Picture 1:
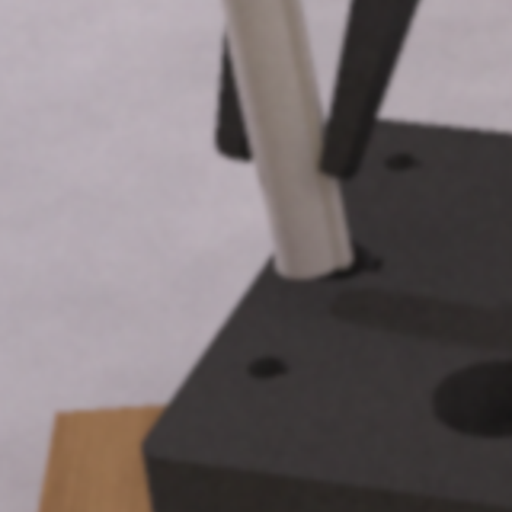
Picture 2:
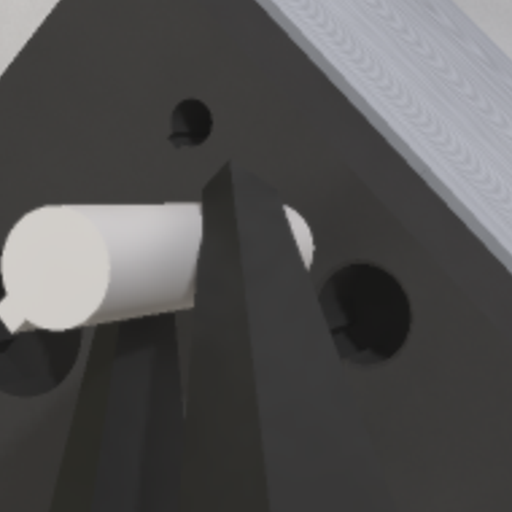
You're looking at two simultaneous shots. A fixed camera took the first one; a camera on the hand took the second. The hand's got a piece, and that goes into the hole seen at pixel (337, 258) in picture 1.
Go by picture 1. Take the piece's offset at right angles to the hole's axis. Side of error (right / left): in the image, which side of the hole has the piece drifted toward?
Left
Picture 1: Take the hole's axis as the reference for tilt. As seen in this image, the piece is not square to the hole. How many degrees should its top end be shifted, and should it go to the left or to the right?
4 degrees, to the right
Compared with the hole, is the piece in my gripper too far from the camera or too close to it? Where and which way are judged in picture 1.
It's too close to the camera.
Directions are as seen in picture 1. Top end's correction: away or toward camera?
toward
